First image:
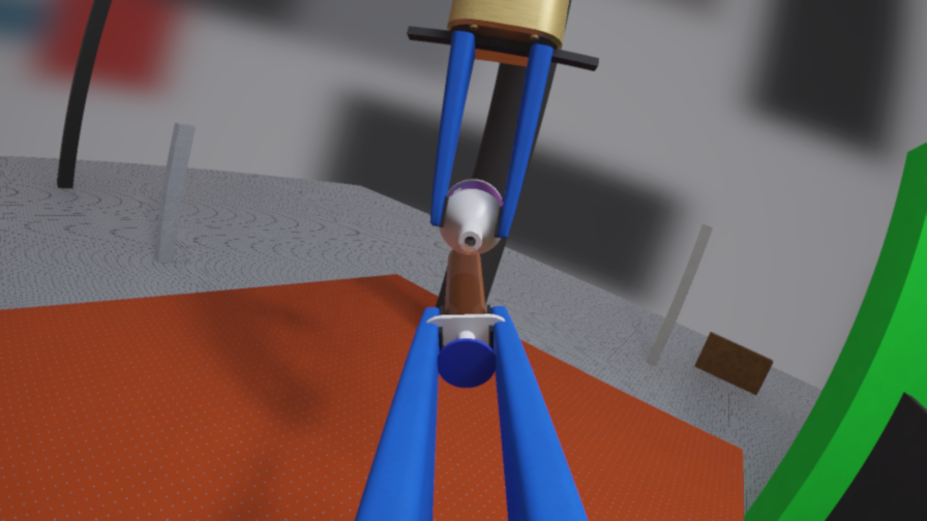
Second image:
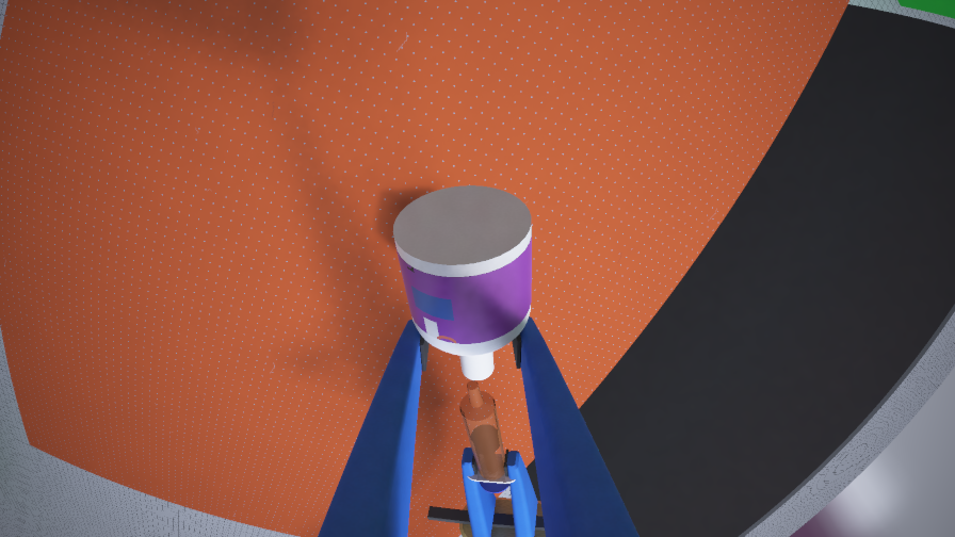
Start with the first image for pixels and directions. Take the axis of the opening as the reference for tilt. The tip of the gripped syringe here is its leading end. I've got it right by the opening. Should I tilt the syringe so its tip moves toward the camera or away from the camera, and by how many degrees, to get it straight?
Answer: Tip away from the camera, 2°

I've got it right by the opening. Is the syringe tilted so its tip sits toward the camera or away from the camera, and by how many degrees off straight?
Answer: Tip toward the camera, 2°

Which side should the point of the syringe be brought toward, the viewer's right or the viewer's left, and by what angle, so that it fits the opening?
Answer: The viewer's right, 3°

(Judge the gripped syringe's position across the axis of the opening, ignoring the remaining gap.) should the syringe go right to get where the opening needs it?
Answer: yes
